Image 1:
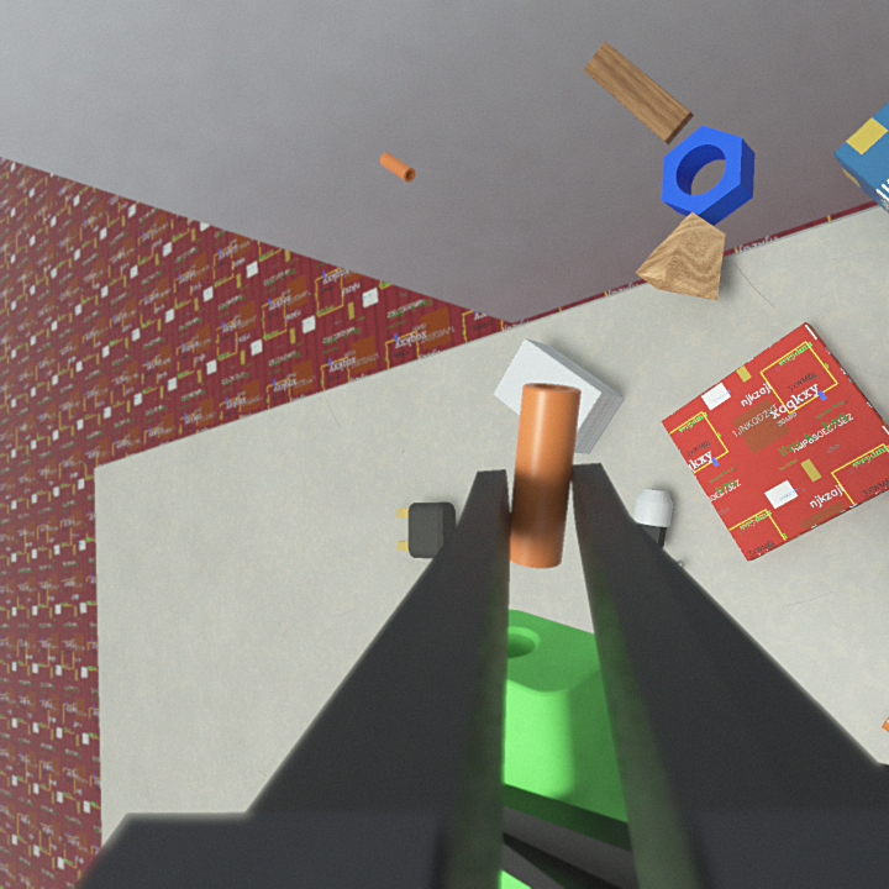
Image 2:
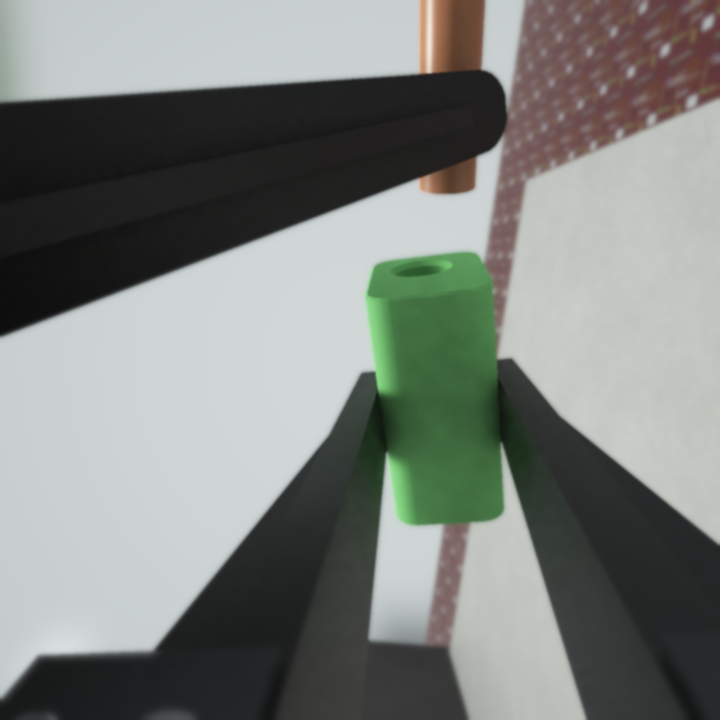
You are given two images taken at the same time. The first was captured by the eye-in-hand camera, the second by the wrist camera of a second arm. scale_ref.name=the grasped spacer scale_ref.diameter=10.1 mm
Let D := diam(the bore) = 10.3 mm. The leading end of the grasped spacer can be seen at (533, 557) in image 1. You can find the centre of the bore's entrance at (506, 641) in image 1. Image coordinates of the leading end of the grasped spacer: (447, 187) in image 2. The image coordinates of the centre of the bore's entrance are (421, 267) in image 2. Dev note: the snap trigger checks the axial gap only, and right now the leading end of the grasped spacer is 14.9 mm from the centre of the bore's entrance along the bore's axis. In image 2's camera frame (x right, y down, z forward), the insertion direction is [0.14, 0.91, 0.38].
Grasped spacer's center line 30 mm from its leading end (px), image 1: (551, 394)
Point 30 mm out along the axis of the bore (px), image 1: (492, 483)
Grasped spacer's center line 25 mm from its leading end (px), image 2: (451, 26)
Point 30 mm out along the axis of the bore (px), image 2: (404, 101)
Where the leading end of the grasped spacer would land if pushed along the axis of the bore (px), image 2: (453, 267)
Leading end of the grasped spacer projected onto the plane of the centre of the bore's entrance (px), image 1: (539, 633)

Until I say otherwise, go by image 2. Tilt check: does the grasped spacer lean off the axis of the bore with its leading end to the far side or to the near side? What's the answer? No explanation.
Far side

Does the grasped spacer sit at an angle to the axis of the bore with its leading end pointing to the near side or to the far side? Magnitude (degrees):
Far side, 8°

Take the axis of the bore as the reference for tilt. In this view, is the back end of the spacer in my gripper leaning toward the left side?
No

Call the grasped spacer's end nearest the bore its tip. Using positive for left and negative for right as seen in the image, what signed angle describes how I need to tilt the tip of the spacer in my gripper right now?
-6°

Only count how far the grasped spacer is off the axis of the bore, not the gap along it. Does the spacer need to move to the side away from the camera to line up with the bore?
Yes

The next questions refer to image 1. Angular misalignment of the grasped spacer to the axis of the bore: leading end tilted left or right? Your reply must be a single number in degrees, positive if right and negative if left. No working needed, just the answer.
-10

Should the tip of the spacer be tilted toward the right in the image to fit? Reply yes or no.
yes
